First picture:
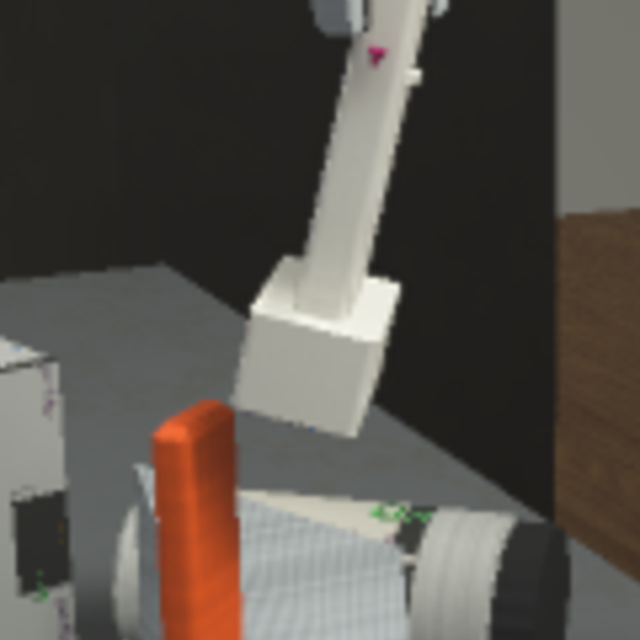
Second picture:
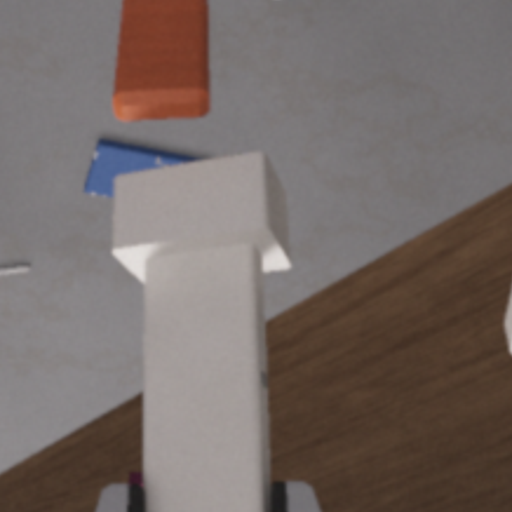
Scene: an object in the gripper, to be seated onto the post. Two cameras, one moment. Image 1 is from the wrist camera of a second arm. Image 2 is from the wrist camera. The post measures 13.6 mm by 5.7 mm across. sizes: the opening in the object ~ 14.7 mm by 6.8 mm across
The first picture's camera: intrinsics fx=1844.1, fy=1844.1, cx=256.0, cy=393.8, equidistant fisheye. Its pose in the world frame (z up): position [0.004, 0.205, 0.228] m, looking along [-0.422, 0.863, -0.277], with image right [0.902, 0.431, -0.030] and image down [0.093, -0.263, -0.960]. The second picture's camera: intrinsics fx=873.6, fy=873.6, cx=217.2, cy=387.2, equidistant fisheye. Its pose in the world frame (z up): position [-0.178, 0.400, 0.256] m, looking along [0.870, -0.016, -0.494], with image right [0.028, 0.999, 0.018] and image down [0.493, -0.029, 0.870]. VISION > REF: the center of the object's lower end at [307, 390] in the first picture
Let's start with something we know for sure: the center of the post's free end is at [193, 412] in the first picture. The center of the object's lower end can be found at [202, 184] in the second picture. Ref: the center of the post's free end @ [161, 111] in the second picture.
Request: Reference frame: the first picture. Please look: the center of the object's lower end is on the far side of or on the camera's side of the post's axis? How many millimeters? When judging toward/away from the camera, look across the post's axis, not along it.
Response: 1.0 mm to the camera's side
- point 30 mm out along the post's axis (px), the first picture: [183, 164]
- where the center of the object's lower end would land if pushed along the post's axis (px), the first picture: [308, 411]

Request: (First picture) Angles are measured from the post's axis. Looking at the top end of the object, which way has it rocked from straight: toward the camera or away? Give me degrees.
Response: Toward the camera, 7°

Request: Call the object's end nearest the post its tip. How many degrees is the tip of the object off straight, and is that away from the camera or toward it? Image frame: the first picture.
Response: 7°, away from the camera
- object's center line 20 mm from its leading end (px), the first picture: [343, 233]

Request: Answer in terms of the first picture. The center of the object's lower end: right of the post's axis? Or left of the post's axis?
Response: right

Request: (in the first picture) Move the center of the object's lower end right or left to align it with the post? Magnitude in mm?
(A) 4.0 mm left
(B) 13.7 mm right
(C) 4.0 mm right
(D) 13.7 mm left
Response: D

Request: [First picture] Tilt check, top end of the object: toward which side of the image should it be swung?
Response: Left

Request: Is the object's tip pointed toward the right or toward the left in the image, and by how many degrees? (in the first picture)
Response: Toward the left, 13°

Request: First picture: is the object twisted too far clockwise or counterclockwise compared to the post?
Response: counterclockwise

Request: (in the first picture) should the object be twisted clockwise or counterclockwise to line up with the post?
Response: clockwise
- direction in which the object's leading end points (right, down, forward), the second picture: [-0.02, -0.97, 0.26]
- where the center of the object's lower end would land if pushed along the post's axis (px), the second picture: [202, 172]
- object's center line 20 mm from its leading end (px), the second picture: [204, 311]

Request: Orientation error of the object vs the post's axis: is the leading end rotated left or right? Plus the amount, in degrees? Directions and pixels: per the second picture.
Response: 1° left

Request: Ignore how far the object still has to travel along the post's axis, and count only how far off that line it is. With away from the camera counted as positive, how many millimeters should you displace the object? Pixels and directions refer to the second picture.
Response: -12.3 mm

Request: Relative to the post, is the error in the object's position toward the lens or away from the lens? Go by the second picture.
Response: Away from the lens
